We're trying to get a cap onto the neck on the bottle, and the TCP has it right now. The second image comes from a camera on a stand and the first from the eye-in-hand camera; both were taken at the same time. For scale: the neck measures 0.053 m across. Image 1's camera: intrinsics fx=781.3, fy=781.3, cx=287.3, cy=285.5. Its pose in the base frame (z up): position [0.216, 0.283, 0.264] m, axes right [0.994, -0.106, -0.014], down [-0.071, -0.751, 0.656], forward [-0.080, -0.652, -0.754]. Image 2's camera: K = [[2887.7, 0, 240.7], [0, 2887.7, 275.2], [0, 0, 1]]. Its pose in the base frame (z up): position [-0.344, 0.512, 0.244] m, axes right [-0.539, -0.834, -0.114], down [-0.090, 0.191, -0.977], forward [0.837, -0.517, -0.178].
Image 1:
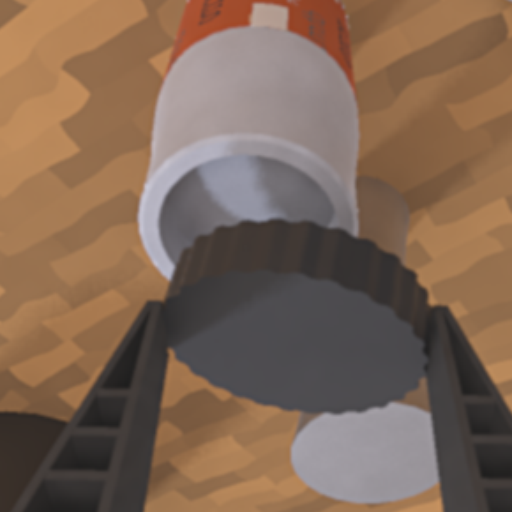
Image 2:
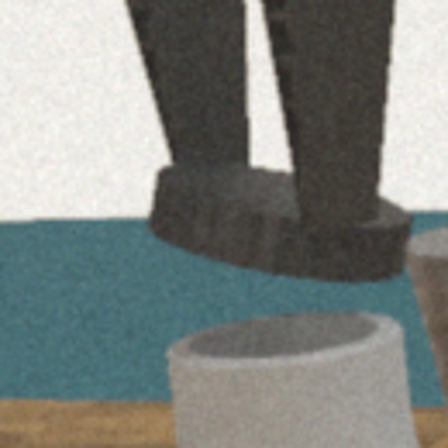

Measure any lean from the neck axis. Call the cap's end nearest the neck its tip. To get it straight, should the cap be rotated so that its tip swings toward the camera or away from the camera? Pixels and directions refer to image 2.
Toward the camera

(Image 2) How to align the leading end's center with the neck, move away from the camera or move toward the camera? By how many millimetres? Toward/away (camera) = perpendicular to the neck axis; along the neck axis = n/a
Toward, 14 mm
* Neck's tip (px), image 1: (248, 232)
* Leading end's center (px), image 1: (300, 303)
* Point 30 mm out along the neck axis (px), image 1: (241, 318)
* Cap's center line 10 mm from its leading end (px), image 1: (293, 340)
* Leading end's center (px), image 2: (274, 247)
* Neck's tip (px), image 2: (283, 336)
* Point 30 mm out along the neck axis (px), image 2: (268, 205)
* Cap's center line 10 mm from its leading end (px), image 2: (282, 205)
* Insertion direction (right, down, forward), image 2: [0.11, 0.98, 0.18]
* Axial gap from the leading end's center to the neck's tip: 18 mm
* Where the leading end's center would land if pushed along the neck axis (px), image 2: (283, 323)
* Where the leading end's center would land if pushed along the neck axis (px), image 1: (300, 254)
